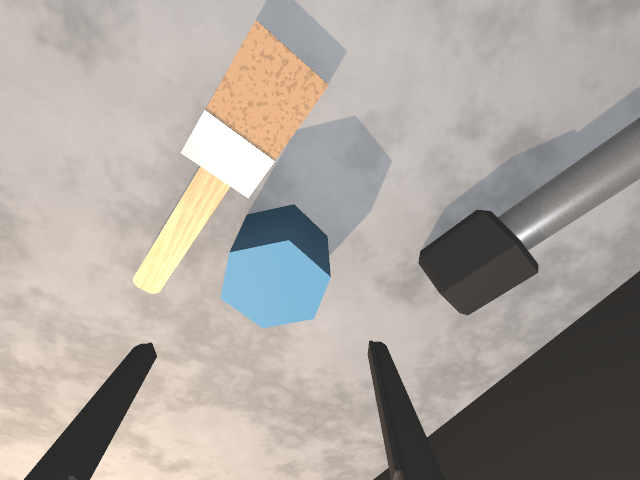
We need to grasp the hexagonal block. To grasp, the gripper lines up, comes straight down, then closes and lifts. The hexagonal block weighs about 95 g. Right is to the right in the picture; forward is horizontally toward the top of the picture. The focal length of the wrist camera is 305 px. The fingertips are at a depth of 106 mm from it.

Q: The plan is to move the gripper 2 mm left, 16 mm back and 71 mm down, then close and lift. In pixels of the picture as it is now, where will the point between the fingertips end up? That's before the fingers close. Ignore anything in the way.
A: [279, 269]

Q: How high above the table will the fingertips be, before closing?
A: 27 mm

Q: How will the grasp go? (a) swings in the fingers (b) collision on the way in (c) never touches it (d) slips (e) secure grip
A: e

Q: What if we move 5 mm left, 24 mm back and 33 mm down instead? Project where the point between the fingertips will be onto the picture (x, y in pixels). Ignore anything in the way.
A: [266, 327]

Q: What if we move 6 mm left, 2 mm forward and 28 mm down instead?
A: [257, 291]
